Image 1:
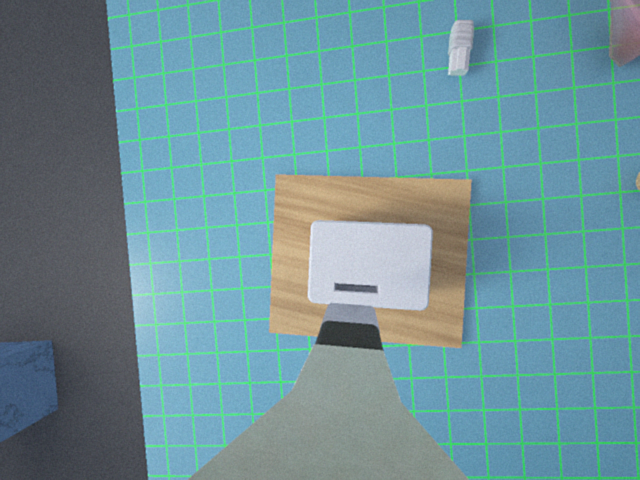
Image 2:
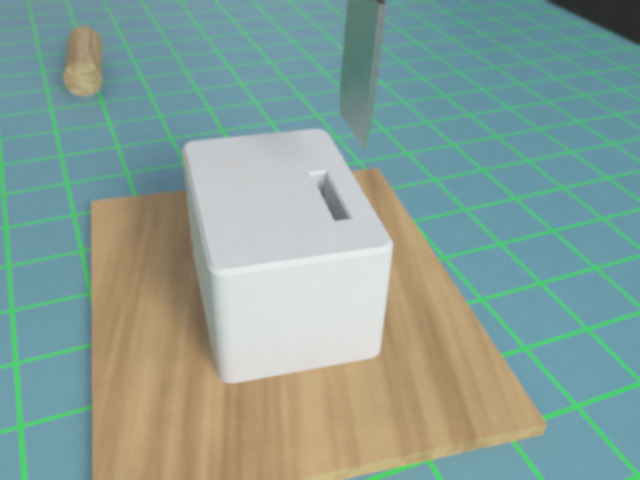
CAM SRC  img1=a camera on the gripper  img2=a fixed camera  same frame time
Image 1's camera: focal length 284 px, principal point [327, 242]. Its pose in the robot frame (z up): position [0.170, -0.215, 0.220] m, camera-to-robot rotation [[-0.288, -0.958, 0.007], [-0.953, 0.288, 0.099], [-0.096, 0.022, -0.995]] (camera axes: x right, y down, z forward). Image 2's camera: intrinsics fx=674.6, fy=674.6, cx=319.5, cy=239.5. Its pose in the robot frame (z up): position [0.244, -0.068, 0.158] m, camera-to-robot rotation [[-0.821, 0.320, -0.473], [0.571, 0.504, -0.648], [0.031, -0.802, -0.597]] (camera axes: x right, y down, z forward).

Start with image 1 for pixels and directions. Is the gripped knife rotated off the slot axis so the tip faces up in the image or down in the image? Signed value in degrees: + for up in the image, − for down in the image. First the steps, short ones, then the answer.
Tip at [351, 305]
30 mm back along its center line: [350, 324]
If it were straight, that would be at [350, 322]
The difference has a component of 2.3 px down in the image
At about 2.33 px/mm, that's 2.3 / 2.33 = 1.0 mm
Its rear end leans asin(1.0 / 30) = 2° that way, so its tip points up in the image
So: 2
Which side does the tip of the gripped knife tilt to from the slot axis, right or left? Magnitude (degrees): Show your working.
Tip at [351, 305]
30 mm back along its center line: [350, 324]
If it were straight, that would be at [350, 322]
The difference has a component of 0.3 px left
At about 2.35 px/mm, that's 0.3 / 2.35 = 0.1 mm
Its rear end leans asin(0.1 / 30) = 0° that way
So: 0 deg
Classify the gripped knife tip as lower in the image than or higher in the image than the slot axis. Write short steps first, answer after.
Tip at [351, 305], slot at [356, 288]
Gap along the axis ≈ 22.5 mm
Pushed straight in, it lands at [351, 296]
Its miss has a component of 8.0 px down in the image
Scale that way ≈ 1.63 px/mm
Offset = 8.0 / 1.63 = 4.9 mm
So: Lower
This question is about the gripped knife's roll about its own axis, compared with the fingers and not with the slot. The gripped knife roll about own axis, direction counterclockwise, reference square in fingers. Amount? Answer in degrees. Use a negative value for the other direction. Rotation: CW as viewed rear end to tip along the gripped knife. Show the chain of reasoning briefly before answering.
Across its tip, its midline runs from [330, 303] to [372, 306]
Square in the fingers, that would run from [330, 303] to [372, 306]
So it's rolled about 0°
So: 0
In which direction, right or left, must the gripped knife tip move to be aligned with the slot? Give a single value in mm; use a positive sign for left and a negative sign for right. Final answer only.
-2.9
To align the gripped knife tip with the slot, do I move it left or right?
Right
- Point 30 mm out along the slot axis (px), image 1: [356, 299]
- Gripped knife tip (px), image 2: [352, 130]
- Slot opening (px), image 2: [329, 194]
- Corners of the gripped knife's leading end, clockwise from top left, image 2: [340, 113], [343, 113], [366, 148], [362, 148]
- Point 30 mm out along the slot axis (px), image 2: [334, 103]
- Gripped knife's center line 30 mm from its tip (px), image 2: [363, 24]
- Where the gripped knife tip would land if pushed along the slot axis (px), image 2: [348, 197]
